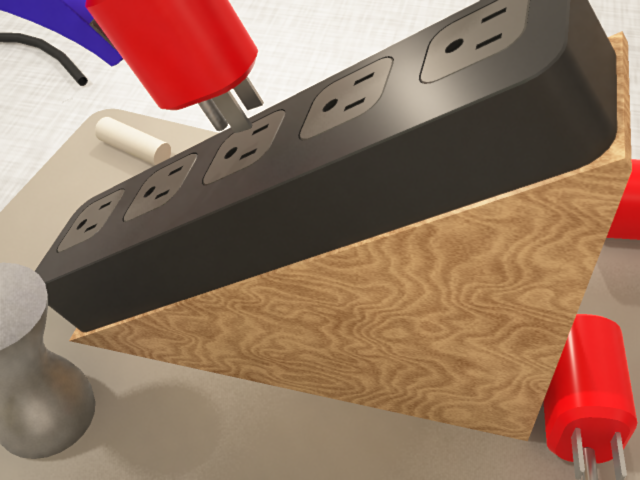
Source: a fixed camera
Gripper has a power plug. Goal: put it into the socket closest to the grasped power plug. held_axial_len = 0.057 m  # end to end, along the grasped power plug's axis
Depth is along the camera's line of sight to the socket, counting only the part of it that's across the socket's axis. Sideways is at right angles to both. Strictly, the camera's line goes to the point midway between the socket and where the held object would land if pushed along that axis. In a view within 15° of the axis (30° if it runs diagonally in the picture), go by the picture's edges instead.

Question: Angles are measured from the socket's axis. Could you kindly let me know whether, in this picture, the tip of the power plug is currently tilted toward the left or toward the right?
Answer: The tip is tilted toward the left.
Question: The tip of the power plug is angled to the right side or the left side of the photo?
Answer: It is angled to the left side.
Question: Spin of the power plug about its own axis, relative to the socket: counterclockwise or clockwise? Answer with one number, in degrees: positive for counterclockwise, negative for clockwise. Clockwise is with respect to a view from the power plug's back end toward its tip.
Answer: 2
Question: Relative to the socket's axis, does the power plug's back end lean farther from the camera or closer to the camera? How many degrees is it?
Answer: closer, 4 degrees
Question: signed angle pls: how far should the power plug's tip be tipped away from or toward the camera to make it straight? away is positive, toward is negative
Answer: -4°
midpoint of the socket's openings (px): (243, 147)
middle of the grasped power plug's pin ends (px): (237, 122)
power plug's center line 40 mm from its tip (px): (166, 15)
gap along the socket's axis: 7.7 mm
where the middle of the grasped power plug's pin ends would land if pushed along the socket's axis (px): (252, 139)
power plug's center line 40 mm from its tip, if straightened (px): (150, 25)
